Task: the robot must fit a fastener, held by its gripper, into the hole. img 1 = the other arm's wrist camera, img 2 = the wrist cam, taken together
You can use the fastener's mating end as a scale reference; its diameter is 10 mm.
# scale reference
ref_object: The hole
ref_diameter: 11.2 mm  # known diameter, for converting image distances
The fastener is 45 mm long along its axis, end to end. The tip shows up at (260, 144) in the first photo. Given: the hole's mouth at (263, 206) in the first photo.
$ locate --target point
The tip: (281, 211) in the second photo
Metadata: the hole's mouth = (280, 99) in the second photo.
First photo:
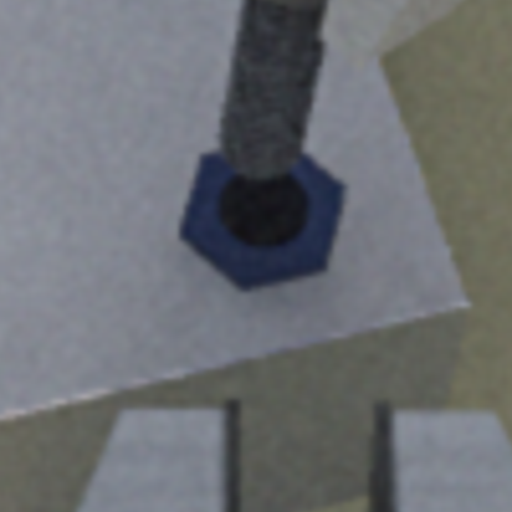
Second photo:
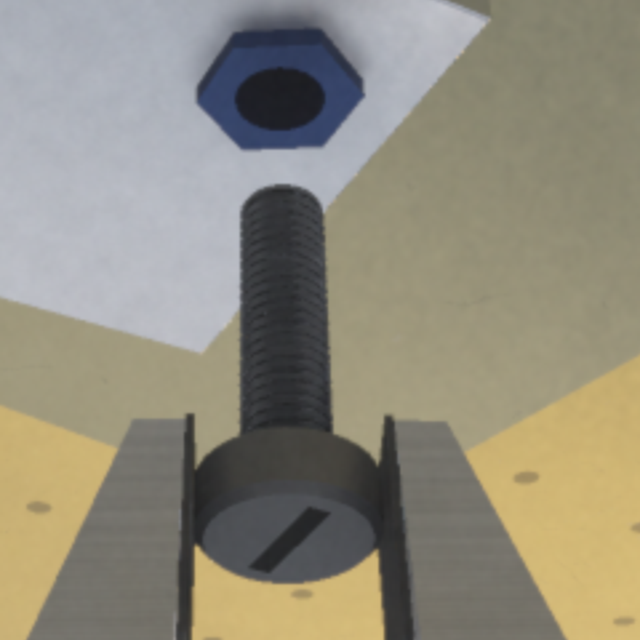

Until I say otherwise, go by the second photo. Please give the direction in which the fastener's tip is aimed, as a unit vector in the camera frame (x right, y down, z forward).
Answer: [0.01, -0.79, 0.61]
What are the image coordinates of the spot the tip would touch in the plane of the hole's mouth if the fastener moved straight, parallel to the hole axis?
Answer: (280, 109)
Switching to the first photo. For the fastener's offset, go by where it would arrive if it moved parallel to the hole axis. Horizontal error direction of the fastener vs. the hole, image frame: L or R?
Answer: L
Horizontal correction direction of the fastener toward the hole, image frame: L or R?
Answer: R
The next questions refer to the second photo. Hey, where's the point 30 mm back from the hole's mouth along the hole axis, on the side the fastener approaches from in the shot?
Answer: (282, 297)
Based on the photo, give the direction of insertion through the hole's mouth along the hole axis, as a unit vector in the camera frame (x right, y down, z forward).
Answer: [0.01, -0.84, 0.54]
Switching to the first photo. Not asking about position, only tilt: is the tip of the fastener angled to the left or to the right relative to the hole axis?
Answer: left
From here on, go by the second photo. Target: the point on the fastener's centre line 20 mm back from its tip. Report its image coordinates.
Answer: (284, 343)
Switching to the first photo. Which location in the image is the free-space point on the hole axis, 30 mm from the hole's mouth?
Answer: (276, 70)
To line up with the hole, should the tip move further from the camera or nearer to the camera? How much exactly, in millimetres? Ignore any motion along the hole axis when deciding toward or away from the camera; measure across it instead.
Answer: 1.3 mm further
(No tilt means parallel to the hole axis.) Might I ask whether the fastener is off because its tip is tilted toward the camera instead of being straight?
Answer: Yes
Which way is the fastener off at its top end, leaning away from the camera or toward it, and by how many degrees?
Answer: Away from the camera, 4°
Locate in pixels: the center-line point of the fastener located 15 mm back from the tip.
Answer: (275, 67)
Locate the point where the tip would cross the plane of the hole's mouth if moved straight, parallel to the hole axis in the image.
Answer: (254, 215)
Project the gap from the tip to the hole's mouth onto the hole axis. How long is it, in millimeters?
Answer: 16.3 mm
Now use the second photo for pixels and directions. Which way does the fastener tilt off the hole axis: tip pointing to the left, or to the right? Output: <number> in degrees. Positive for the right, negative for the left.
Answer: 0
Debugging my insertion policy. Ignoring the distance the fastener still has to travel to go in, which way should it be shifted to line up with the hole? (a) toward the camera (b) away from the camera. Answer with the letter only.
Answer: a
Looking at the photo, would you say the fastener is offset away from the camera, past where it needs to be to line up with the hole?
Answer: Yes
